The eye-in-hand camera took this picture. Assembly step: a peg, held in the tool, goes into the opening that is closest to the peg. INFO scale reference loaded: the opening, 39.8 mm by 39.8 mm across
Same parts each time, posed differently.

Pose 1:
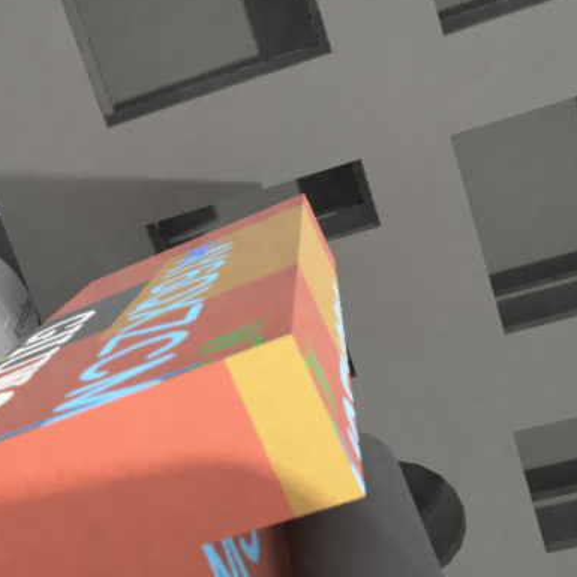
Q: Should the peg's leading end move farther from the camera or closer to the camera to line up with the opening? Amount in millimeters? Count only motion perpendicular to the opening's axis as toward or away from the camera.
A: closer, 0.9 mm

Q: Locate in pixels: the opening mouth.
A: (282, 292)

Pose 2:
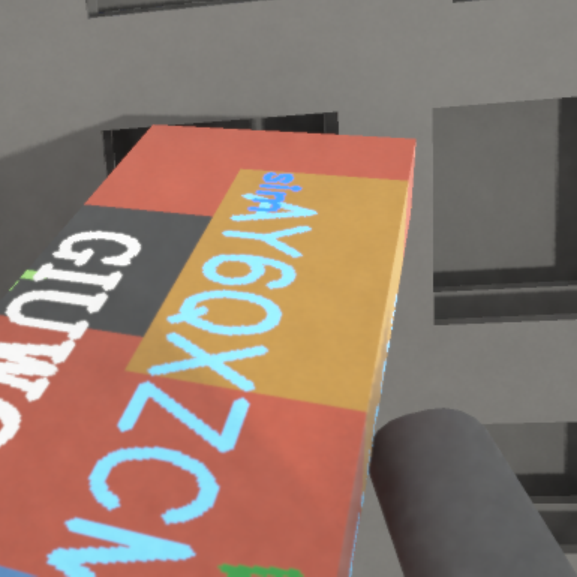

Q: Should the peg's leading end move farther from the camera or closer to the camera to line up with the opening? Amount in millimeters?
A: farther, 1.0 mm

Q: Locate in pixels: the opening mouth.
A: (224, 232)

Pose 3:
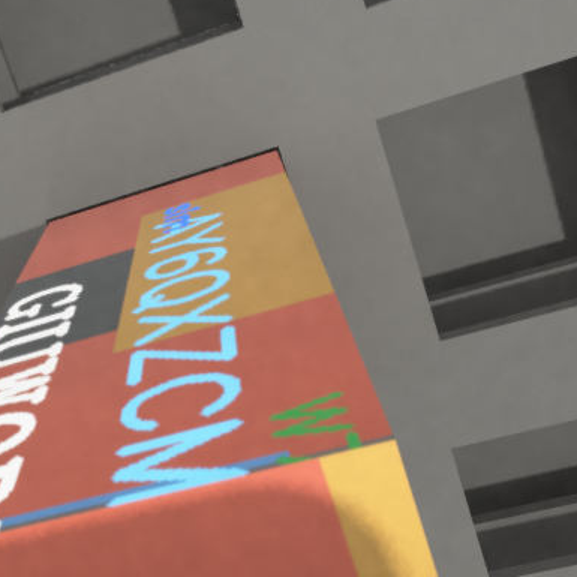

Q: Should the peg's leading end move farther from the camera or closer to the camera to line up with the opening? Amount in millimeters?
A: farther, 0.1 mm

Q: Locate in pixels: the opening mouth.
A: (196, 294)

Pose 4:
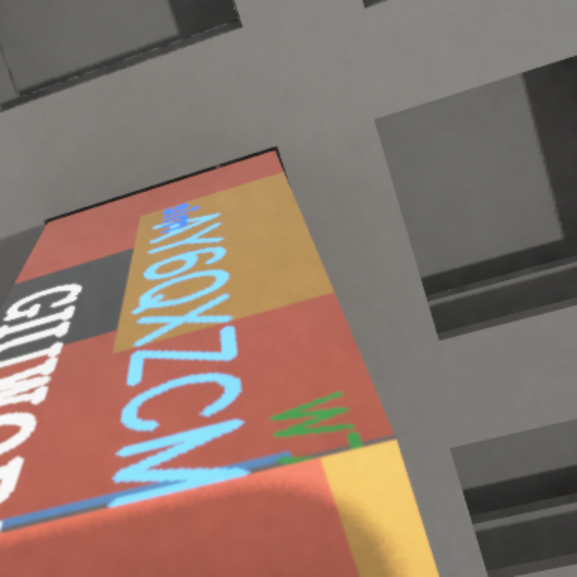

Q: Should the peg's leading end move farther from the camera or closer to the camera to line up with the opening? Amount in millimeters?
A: 0.0 mm

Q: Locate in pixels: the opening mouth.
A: (195, 294)

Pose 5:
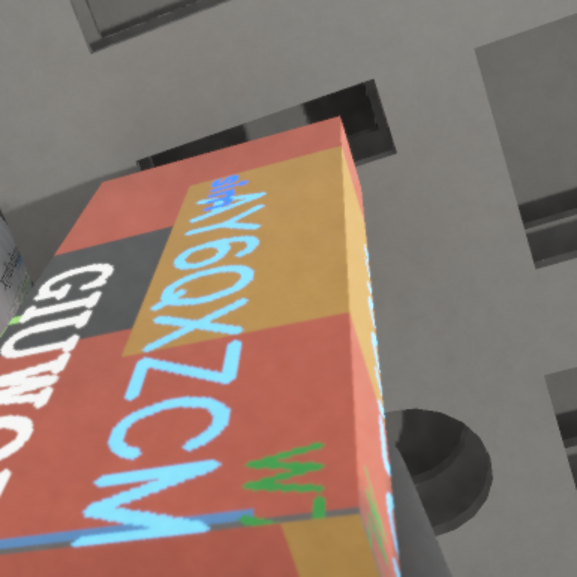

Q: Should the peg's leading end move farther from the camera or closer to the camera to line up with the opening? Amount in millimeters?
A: closer, 1.3 mm

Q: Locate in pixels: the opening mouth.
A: (288, 230)

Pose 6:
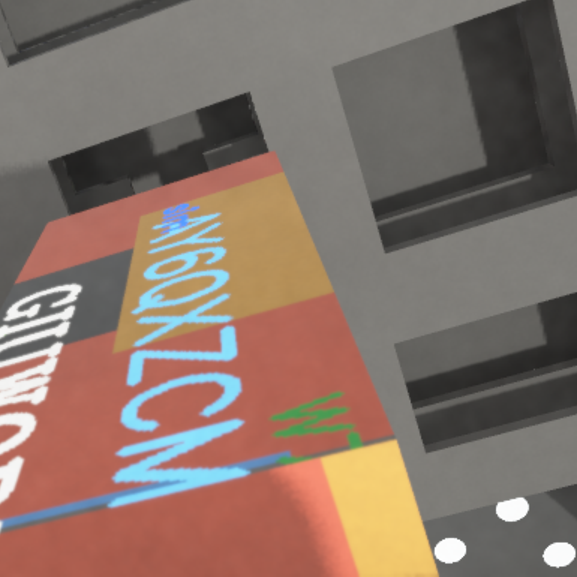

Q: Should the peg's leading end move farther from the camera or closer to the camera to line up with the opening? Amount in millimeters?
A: closer, 3.5 mm

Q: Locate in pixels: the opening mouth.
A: (180, 221)

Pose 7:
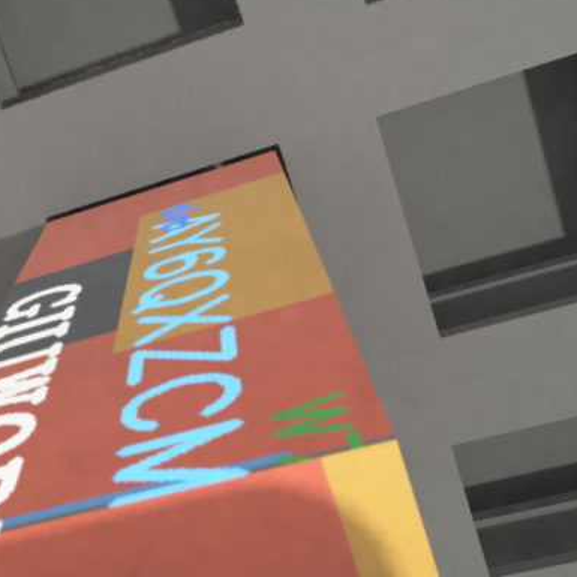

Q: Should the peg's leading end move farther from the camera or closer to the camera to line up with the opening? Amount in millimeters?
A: closer, 0.3 mm

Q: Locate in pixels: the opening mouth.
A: (196, 291)

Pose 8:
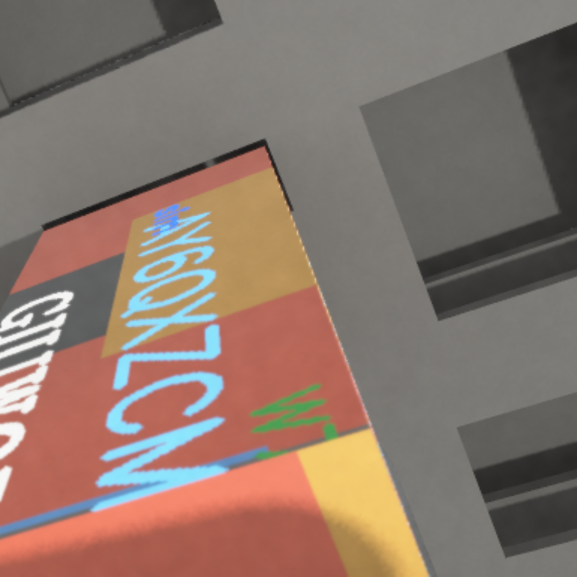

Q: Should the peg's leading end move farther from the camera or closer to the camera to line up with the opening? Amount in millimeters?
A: closer, 0.1 mm

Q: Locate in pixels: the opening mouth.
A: (194, 289)
